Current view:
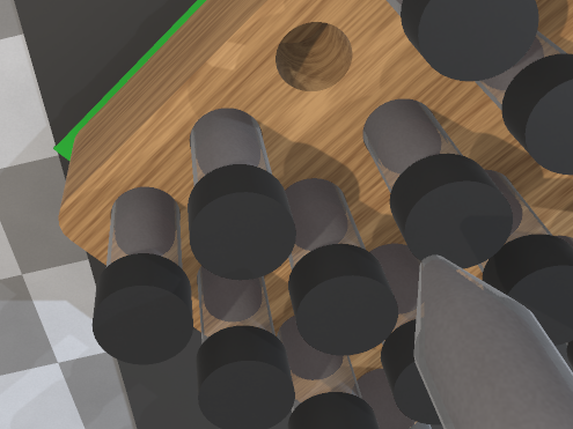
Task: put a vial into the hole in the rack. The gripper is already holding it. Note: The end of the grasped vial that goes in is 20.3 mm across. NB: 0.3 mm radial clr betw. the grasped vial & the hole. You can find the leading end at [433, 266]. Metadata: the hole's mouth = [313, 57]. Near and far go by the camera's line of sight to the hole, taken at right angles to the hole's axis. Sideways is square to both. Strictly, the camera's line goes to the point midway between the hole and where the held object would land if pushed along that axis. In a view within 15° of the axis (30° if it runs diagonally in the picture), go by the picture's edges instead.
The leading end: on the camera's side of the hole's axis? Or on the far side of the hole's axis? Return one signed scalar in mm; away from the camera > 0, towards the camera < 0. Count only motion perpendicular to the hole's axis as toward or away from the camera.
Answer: +13.3
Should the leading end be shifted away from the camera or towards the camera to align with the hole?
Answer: Towards
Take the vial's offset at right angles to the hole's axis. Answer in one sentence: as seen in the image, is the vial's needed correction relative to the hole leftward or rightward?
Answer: Its needed correction is leftward.
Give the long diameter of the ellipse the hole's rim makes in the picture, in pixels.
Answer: 78
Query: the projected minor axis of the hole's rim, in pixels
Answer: 68
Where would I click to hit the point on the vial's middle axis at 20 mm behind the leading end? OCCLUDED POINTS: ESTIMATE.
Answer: [482, 355]
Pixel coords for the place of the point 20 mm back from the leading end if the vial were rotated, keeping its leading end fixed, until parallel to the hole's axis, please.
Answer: [480, 356]
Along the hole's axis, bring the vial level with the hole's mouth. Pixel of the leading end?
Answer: [342, 91]
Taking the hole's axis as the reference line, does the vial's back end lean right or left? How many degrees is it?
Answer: 1° right
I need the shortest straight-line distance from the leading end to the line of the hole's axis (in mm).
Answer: 13.5
